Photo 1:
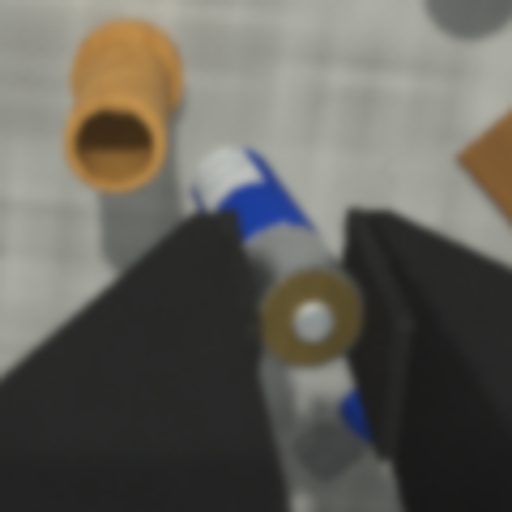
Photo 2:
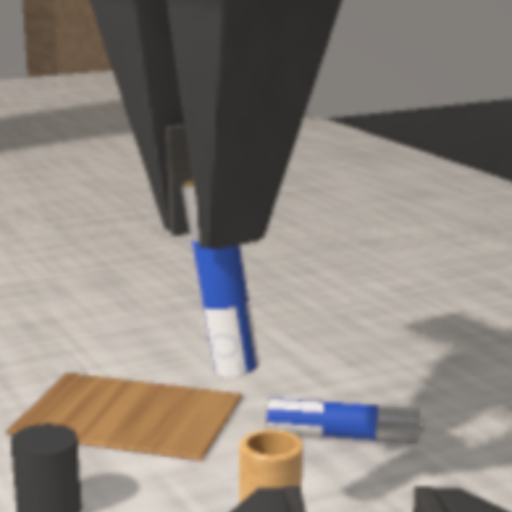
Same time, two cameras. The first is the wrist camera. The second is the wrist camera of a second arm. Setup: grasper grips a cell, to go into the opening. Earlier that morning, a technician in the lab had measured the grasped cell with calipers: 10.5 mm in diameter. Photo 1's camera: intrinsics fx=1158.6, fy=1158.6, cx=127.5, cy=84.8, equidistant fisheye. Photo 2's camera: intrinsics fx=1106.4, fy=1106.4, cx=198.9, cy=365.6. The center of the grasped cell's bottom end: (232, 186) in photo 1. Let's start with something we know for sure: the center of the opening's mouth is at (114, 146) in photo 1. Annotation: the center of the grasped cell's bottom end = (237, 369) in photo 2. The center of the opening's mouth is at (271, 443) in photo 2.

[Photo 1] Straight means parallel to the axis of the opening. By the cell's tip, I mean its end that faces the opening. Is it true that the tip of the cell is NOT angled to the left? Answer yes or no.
no

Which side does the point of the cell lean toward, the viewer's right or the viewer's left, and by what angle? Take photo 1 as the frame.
The viewer's left, 7°

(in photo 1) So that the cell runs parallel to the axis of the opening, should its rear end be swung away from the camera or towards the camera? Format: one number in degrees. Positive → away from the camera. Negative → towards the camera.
6

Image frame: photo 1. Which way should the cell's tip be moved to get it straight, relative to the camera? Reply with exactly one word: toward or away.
toward
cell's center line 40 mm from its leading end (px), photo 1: (302, 303)
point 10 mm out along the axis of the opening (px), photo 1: (109, 173)
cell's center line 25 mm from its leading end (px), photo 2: (219, 265)
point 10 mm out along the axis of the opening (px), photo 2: (272, 402)
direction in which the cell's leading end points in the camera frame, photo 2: [0.17, 0.93, 0.34]
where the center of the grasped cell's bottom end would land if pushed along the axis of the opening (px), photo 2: (237, 415)
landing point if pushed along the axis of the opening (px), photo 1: (230, 153)

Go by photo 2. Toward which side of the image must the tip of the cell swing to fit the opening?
Left
